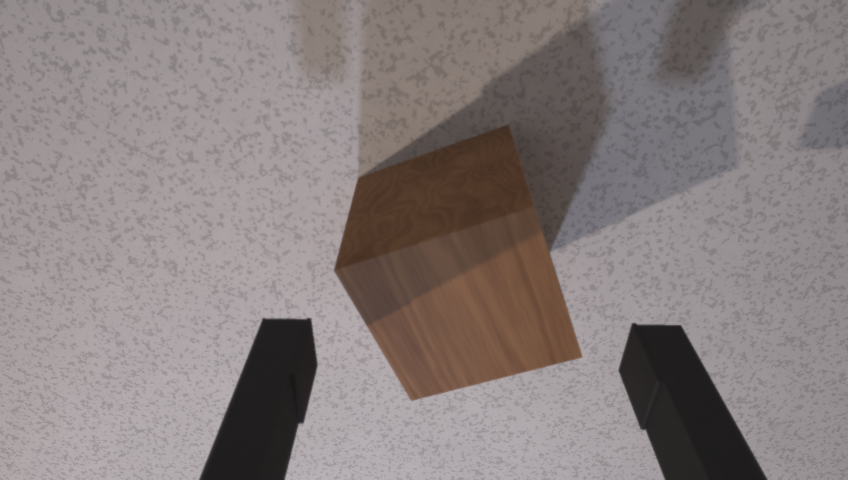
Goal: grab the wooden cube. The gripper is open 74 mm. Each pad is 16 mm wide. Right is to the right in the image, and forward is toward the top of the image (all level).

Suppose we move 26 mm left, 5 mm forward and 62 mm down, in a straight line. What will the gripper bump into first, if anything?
The wooden cube

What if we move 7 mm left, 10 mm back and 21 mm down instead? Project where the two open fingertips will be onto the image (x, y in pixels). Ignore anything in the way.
[306, 315] and [568, 319]

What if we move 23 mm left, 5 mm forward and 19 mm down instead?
[238, 277] and [518, 282]

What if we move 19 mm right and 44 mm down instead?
[402, 241] and [645, 245]

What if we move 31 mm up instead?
[285, 454] and [671, 461]

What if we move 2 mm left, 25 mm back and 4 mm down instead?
[319, 397] and [593, 402]

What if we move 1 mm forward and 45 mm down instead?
[341, 235] and [582, 238]
